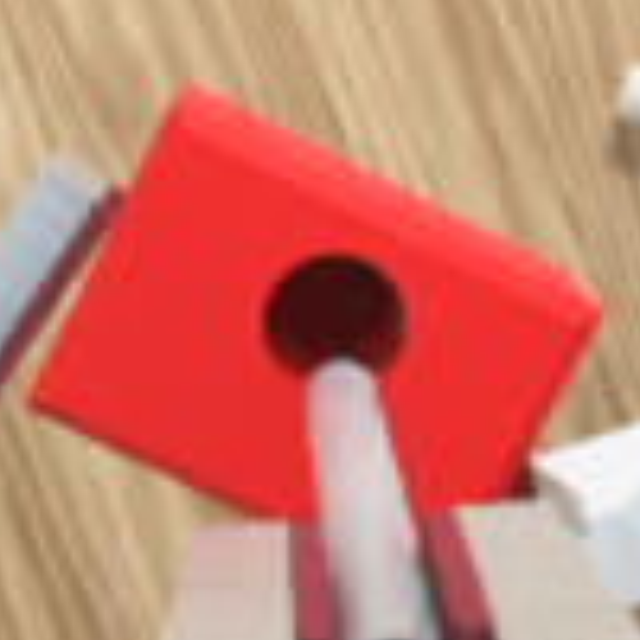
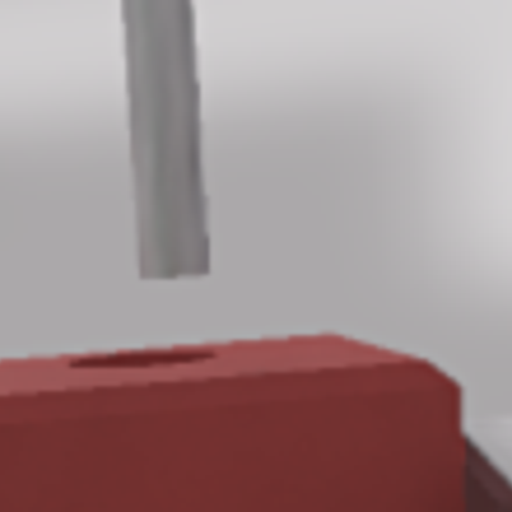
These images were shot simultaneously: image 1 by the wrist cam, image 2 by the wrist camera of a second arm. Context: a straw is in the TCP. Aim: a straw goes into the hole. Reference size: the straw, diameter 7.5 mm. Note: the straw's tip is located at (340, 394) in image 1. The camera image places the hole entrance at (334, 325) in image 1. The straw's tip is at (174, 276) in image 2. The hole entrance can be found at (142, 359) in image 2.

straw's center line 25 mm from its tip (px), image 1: (349, 442)
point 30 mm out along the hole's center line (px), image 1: (344, 373)
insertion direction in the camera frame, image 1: [0.03, -0.18, 0.98]
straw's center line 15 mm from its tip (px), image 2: (165, 131)
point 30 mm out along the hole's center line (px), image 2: (123, 77)
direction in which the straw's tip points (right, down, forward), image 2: [0.07, 0.99, 0.11]
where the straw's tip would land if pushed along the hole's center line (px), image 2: (180, 361)
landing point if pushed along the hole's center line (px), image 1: (338, 379)
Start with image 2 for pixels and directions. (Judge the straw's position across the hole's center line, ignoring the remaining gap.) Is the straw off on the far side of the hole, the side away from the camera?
No
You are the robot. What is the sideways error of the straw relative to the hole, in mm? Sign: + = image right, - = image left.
+4.0 mm
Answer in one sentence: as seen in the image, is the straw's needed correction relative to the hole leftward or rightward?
Its needed correction is leftward.
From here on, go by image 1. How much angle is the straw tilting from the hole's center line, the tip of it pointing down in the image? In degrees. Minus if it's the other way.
0
